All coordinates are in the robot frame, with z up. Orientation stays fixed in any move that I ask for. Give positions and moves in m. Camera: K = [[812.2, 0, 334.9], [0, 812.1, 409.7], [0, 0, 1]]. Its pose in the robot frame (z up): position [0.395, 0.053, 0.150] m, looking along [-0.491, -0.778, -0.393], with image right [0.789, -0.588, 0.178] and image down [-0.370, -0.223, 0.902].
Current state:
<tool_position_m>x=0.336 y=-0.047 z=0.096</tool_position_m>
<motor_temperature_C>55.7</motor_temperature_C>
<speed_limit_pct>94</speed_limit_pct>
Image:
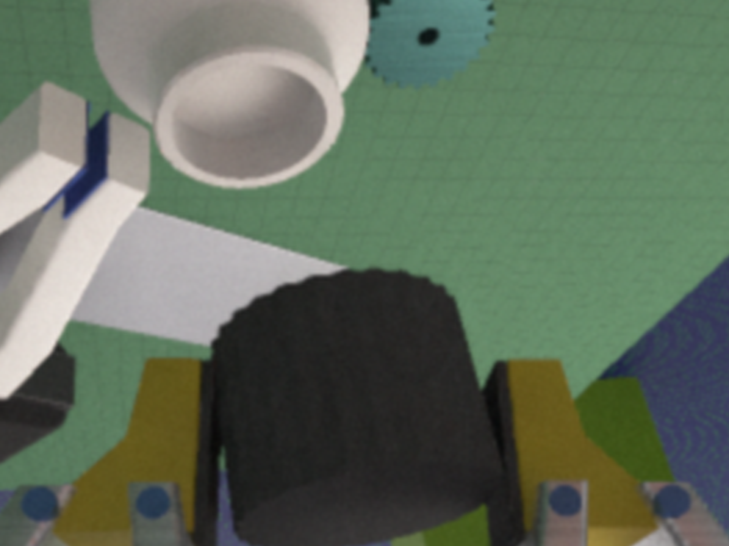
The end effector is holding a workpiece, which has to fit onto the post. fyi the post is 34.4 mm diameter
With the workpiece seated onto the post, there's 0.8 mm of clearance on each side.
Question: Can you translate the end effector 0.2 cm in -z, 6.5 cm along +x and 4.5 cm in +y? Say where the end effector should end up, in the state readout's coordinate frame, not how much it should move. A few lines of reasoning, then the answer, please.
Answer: Now at x=0.336 y=-0.047 z=0.096
Move by x=0.065 y=0.045 z=-0.002
x: 0.336 + 0.065 = 0.401
y: -0.047 + 0.045 = -0.002
z: 0.096 - 0.002 = 0.094
So: x=0.401 y=-0.002 z=0.094
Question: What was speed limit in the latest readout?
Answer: 94%
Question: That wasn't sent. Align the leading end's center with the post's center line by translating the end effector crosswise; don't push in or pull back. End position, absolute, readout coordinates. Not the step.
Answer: x=0.331 y=-0.041 z=0.096
